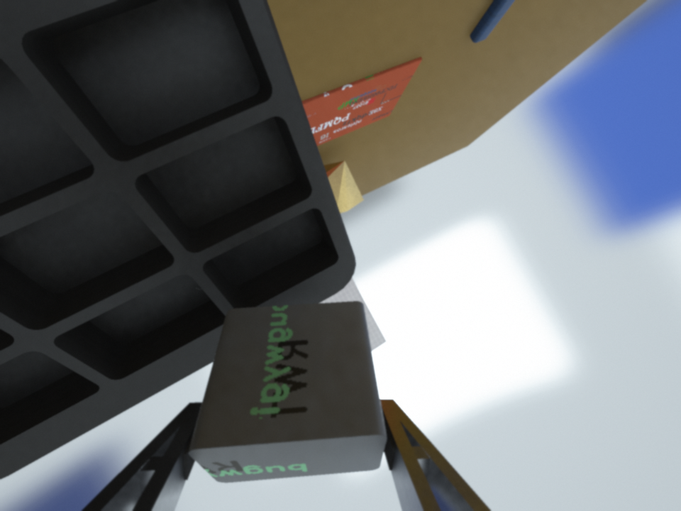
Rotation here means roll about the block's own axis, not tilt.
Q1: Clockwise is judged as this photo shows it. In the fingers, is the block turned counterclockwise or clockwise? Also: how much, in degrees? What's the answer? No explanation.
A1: 7° counterclockwise
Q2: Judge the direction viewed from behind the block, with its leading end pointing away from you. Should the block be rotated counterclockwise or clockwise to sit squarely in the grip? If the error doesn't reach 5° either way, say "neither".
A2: Clockwise
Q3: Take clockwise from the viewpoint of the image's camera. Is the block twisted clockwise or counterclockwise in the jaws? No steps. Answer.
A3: Counterclockwise
